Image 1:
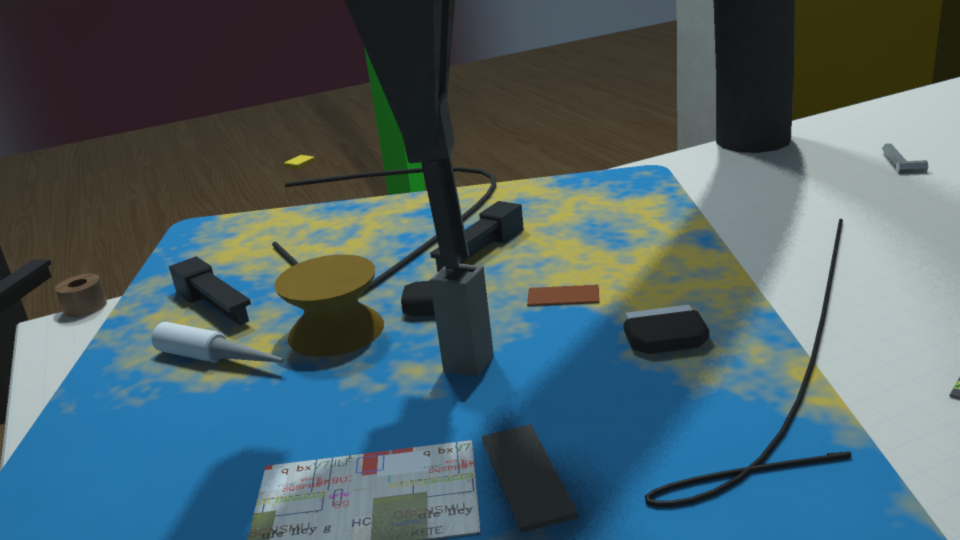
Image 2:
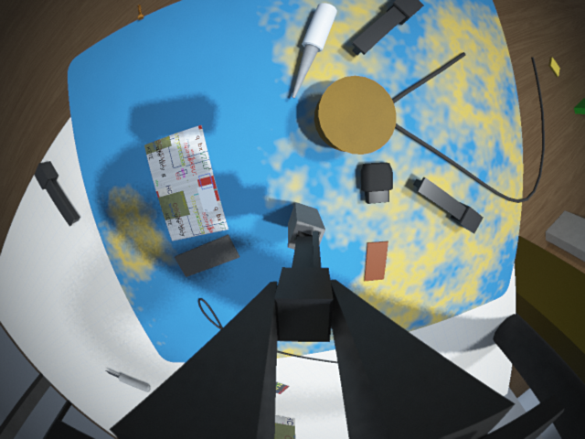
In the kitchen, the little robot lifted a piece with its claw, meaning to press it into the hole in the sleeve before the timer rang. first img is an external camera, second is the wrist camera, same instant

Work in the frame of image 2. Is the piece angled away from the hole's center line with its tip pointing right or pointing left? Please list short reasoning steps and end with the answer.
Tip at (307, 240)
50 mm back along its center line: (305, 282)
If it were straight, that would be at (315, 286)
The difference has a component of 8.9 px left
At about 2.47 px/mm, that's 8.9 / 2.47 = 3.6 mm
Its back end leans asin(3.6 / 50) = 4° that way, so its tip points right
=> right
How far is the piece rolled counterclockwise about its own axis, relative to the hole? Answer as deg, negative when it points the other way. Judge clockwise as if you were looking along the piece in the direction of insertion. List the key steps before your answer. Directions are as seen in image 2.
Across its tip, its midline runs from (297, 240) to (317, 240)
Matched to the hole, that would run from (298, 237) to (316, 243)
So it's rolled about 20° counterclockwise
=> 20
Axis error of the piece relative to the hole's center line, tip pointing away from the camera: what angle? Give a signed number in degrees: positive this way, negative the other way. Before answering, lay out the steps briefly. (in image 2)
Tip at (307, 240)
50 mm back along its center line: (305, 282)
If it were straight, that would be at (315, 286)
The difference has a component of 5.8 px towards the camera
At about 2.06 px/mm, that's 5.8 / 2.06 = 2.8 mm
Its back end leans asin(2.8 / 50) = 3° that way, so its tip points away from the camera
=> 3
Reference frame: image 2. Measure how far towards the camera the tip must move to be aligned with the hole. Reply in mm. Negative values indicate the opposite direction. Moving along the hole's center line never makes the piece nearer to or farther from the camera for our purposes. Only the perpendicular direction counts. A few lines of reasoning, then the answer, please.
Image 2: tip at (307, 240), hole at (306, 238)
Image 1: tip at (454, 262), hole at (456, 272)
Let g be the gap along the axis, d the offset away from image 2's camera, and s the offset to the right in image 2
s ≈ 0.4 mm
In image 2 it looks 1.1 mm out along the axis: 0.37 g + 0.93 d = 1.1
In image 1 it looks 4.6 mm out along the axis: 0.9 g - 0.02 d + 0.44 s = 4.6
Solving: g = 4.9 mm, d = -0.8 mm
=> -0.8
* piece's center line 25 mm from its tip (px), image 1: (444, 213)
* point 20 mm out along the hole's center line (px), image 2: (308, 252)
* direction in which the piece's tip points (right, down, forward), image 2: [0.07, -0.26, 0.96]
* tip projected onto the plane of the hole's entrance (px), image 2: (307, 237)
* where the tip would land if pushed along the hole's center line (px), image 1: (455, 272)
